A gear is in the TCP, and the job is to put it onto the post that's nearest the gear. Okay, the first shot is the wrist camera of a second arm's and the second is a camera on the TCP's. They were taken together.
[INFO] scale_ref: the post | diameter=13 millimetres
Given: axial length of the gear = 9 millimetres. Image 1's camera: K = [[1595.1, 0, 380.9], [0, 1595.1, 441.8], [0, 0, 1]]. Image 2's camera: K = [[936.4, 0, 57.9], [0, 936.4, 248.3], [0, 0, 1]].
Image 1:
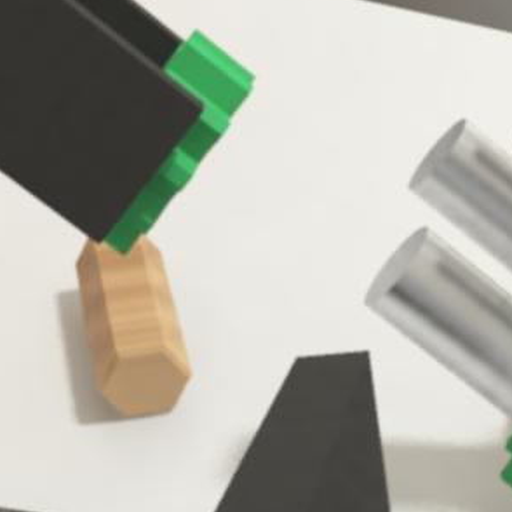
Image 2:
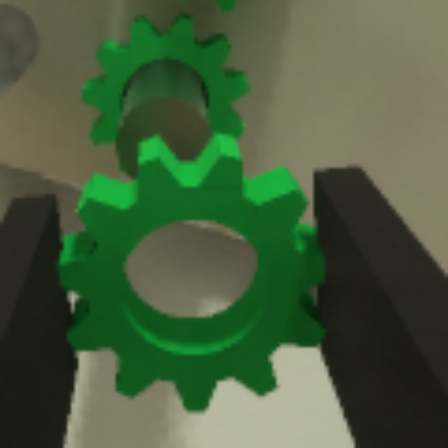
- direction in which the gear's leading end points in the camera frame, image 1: [0.77, 0.58, 0.28]
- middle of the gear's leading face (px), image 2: x=190, y=257
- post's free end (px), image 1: x=395, y=265
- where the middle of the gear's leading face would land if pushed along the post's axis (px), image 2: x=185, y=185
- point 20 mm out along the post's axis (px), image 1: x=274, y=169

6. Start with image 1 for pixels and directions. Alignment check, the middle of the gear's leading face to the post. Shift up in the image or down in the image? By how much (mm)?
up, 6.4 mm

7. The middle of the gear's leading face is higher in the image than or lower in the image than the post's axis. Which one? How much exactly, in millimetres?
lower, 6.4 mm
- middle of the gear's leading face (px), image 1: x=188, y=167
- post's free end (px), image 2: x=163, y=144
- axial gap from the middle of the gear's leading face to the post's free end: 28.8 mm
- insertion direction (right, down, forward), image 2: [0.11, -0.33, 0.94]
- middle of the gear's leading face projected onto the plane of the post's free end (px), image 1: x=366, y=306
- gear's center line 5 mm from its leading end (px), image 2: x=191, y=273

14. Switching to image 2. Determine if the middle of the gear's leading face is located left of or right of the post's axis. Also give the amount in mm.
right, 3.2 mm

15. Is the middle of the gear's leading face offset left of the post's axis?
no
